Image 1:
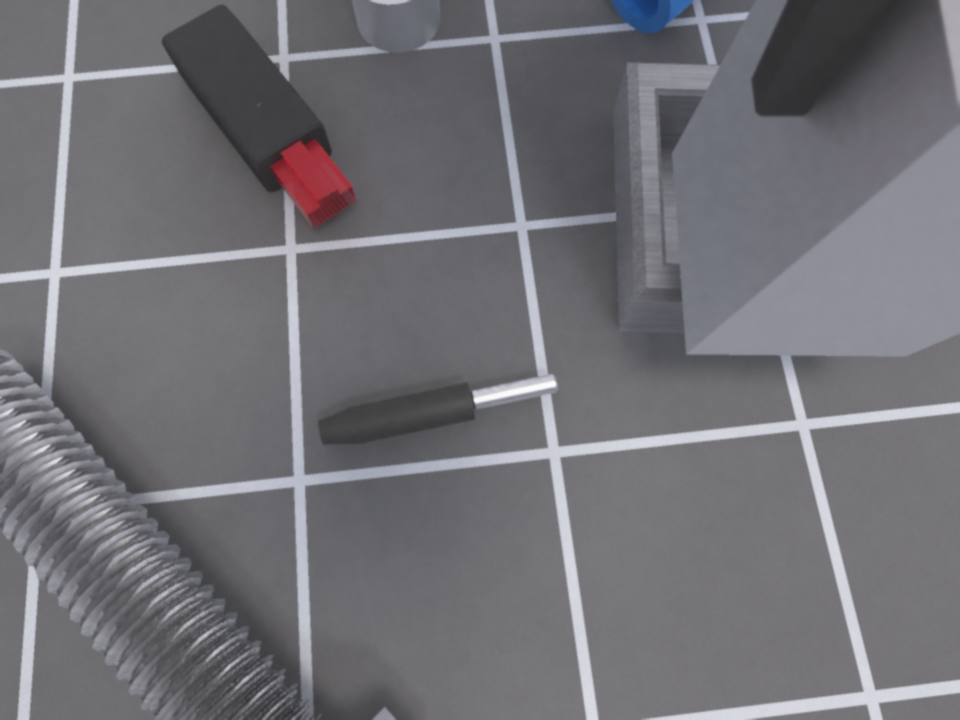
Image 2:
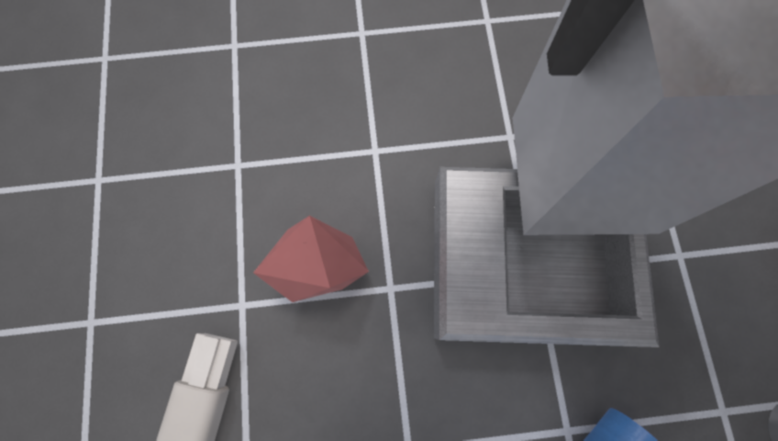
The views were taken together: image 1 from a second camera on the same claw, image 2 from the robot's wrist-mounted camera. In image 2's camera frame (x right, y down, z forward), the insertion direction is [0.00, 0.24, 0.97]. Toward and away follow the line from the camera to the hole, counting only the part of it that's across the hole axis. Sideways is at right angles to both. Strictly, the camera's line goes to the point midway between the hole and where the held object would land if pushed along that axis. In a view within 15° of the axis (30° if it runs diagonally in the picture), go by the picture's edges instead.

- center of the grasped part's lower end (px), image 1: (785, 251)
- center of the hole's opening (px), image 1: (760, 175)
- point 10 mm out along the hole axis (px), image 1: (779, 147)
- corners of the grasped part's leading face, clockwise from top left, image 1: (672, 153), (876, 157), (905, 356), (686, 354)
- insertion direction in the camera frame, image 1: [0.00, 0.30, 0.95]
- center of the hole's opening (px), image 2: (569, 250)
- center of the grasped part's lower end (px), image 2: (581, 173)
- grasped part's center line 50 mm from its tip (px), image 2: (684, 69)
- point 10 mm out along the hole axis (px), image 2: (584, 244)
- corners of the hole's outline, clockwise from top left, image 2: (505, 189), (626, 192), (639, 315), (509, 311)
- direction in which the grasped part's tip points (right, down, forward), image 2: [0.04, 0.29, 0.96]
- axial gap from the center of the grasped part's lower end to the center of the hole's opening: 10.2 mm
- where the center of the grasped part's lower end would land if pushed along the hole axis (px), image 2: (568, 183)
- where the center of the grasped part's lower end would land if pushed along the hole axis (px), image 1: (764, 275)
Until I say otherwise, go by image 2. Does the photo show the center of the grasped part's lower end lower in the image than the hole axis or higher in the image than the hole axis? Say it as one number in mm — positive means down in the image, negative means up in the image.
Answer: -18.1
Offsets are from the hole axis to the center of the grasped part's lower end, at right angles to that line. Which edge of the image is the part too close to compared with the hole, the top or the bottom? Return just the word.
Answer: top
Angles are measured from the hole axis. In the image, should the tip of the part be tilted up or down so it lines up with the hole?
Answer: up
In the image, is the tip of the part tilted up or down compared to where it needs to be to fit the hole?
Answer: down
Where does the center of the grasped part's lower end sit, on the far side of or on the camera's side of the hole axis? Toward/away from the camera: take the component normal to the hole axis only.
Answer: far side
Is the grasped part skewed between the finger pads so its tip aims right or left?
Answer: right
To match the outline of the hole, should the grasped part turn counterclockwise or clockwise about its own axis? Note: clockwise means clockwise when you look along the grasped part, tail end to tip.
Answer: clockwise
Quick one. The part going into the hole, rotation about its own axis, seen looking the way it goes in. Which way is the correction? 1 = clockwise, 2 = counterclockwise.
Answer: 1
